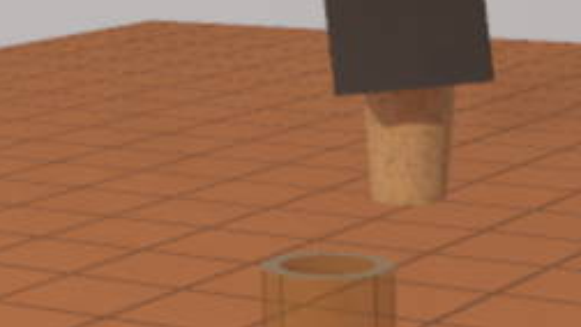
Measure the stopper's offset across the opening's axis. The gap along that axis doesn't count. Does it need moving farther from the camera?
No.

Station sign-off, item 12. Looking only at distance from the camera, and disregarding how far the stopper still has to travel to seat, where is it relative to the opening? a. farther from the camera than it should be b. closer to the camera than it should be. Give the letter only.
a

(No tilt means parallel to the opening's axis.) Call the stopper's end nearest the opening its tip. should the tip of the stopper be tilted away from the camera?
no

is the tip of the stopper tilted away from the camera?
yes

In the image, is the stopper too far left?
No

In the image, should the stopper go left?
Yes
